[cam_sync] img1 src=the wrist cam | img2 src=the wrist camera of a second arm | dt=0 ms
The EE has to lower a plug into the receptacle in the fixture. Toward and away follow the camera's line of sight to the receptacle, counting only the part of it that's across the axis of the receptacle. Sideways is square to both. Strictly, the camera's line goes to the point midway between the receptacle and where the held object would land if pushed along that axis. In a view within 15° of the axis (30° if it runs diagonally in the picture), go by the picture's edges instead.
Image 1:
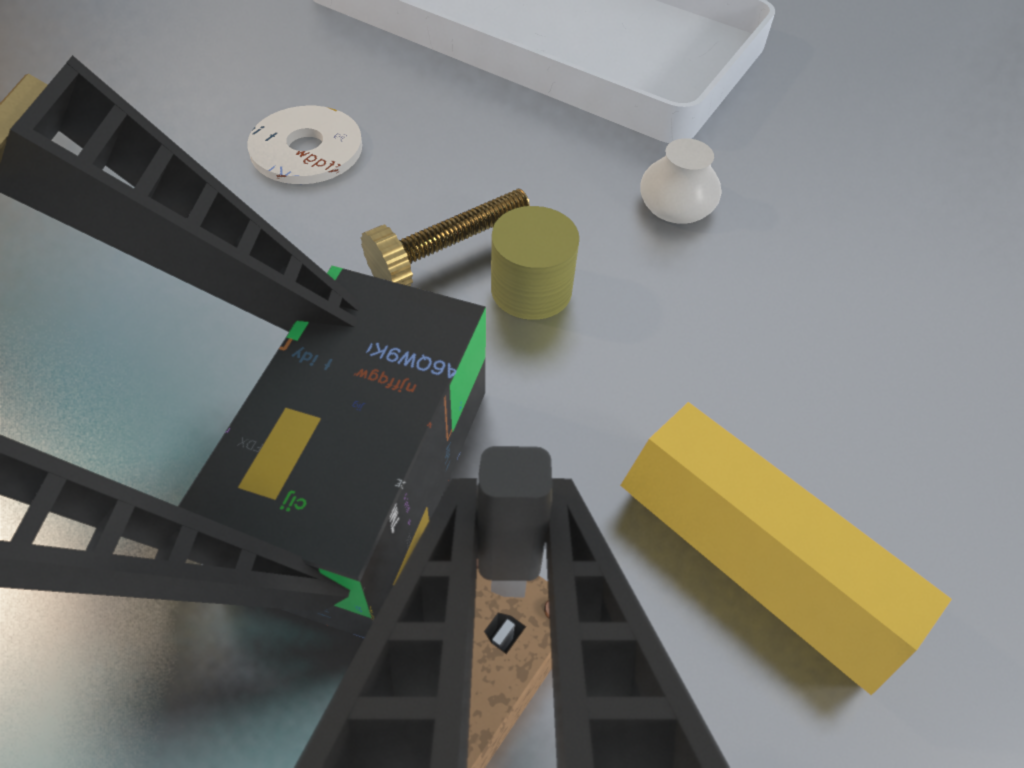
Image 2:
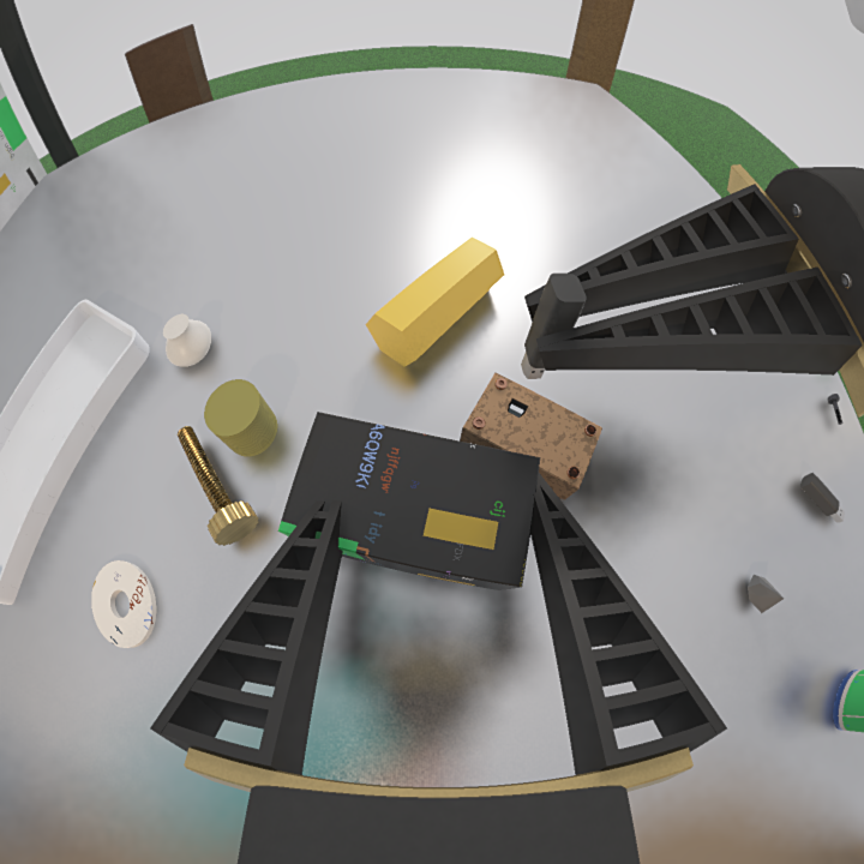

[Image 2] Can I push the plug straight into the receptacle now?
No. Roll the plug 36° clockwise, as seen from its top. Move the plug 1 mm right. Then push it straight in.
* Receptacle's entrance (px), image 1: x=503, y=630
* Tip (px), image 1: x=507, y=580
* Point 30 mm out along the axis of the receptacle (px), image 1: x=507, y=586
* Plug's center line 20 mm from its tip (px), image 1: x=510, y=541
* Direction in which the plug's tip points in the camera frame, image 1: [-0.03, 0.58, 0.81]
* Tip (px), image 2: x=532, y=371
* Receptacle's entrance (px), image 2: x=517, y=408
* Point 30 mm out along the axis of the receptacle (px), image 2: x=532, y=374
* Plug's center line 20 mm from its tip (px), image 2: x=544, y=341
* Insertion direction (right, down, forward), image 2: [-0.04, 0.42, 0.91]
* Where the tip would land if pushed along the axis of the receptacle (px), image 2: x=515, y=408
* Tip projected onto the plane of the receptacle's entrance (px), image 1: x=504, y=628
